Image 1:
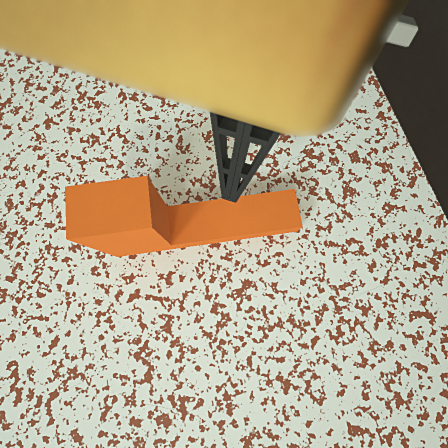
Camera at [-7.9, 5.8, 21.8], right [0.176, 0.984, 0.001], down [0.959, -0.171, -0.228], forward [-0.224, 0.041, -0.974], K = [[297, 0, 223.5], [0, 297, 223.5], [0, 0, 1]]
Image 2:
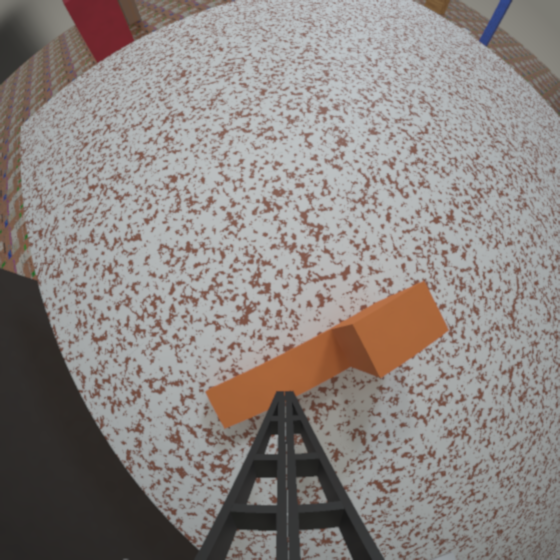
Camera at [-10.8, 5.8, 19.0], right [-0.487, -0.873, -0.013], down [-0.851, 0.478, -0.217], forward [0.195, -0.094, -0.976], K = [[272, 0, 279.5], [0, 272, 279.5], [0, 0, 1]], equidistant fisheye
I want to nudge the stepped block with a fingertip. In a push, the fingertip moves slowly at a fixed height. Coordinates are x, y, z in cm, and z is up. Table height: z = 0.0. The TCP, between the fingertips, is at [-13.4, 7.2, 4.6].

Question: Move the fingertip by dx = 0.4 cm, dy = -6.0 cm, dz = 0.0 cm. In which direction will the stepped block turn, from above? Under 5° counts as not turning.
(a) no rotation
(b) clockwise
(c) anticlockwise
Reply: a
